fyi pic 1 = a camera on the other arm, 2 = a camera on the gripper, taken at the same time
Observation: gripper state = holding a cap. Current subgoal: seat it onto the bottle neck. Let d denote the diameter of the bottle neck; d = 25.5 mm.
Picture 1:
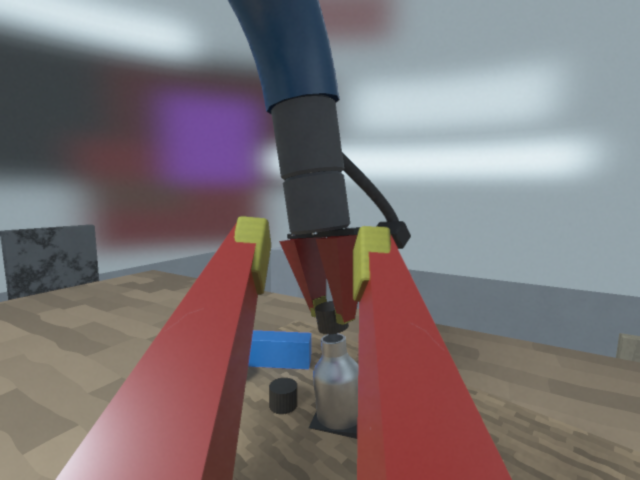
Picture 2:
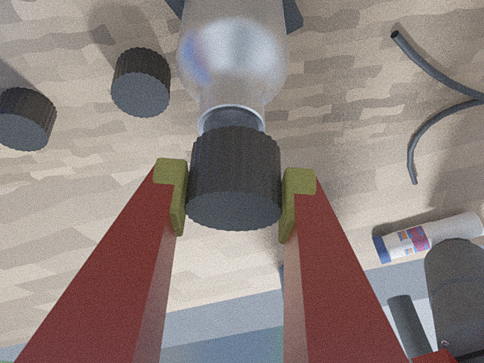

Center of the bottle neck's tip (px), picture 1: (333, 338)
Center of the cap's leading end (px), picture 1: (333, 327)
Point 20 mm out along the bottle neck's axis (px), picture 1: (331, 319)
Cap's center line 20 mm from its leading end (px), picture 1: (330, 309)
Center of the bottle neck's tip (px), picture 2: (231, 130)
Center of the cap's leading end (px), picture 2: (236, 153)
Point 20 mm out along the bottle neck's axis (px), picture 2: (230, 174)
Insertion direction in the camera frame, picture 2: [0.00, -0.84, 0.55]
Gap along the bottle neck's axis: 11 mm
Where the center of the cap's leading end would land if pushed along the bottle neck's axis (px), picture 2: (236, 129)
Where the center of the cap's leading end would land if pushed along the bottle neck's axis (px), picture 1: (334, 338)

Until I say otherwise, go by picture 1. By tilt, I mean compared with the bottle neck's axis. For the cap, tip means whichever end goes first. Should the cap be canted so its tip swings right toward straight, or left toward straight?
Left

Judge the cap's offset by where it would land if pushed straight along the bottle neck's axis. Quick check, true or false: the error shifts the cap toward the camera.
True

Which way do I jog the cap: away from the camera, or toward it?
away

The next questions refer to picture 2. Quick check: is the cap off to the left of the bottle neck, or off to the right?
It's off to the right.

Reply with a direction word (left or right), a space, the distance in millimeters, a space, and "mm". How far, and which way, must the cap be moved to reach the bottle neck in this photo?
left 2 mm
